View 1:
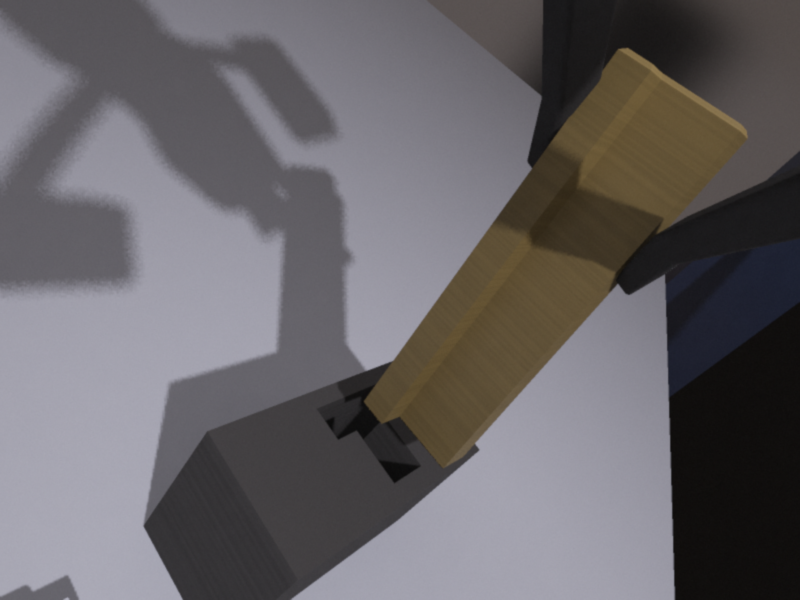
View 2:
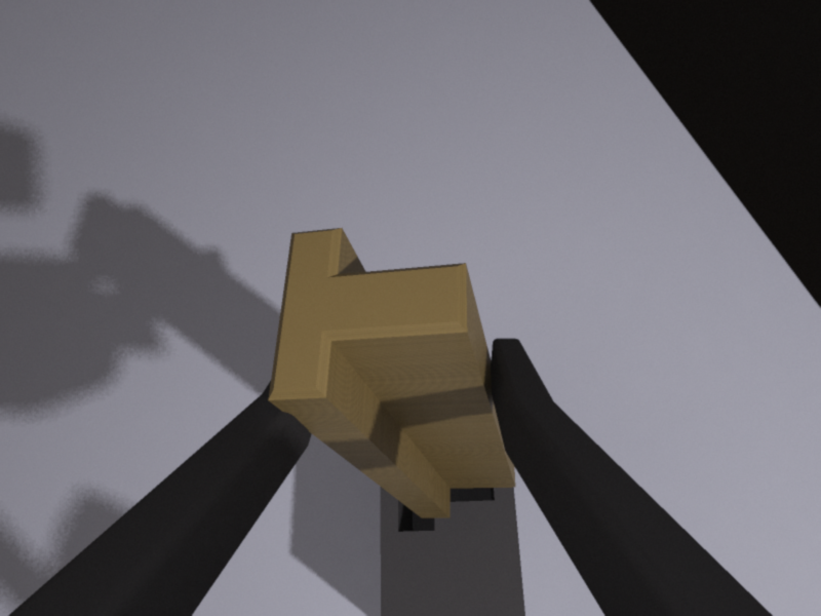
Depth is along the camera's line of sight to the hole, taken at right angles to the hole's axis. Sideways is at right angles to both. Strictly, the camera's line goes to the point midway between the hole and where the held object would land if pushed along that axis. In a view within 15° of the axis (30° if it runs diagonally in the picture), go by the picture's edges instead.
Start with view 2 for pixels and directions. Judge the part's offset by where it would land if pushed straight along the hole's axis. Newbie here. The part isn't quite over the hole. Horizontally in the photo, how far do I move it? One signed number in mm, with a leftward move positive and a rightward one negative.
+8.4 mm
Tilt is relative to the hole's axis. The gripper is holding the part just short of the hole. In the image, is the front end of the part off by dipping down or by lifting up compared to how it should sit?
down
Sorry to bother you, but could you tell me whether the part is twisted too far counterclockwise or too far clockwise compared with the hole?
Clockwise
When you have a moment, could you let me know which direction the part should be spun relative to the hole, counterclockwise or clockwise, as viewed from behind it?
Counterclockwise
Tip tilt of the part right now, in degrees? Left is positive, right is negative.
-6°
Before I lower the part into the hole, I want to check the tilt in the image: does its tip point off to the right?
Yes
